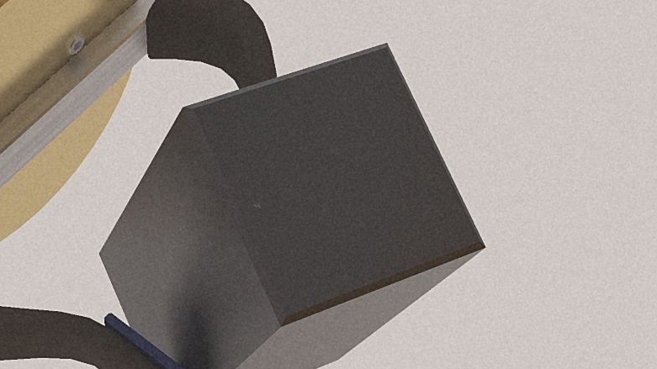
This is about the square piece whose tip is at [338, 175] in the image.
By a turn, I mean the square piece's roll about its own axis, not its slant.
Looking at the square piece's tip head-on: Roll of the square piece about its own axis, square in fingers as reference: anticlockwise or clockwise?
clockwise
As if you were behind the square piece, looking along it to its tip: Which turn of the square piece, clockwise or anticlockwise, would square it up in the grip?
clockwise
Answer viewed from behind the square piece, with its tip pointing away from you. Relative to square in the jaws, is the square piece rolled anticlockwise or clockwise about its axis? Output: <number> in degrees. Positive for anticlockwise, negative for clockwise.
25
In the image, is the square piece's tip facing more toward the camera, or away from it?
toward
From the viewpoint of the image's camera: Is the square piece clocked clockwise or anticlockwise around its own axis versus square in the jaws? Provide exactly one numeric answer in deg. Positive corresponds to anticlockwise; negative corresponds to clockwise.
-25
